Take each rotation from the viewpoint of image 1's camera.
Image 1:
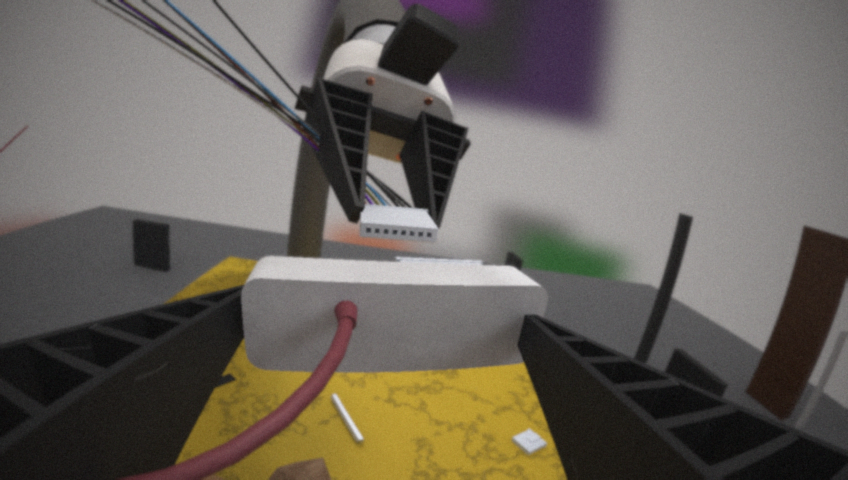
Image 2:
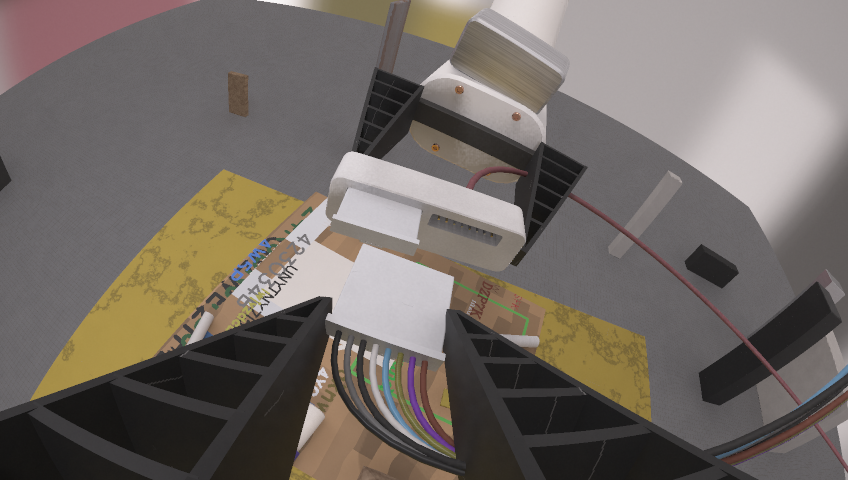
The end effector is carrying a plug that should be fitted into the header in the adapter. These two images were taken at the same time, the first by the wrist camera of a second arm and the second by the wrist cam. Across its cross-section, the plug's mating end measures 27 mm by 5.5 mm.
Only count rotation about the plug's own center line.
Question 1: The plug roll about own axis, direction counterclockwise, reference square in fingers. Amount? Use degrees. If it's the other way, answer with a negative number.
11
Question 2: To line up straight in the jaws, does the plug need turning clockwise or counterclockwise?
clockwise
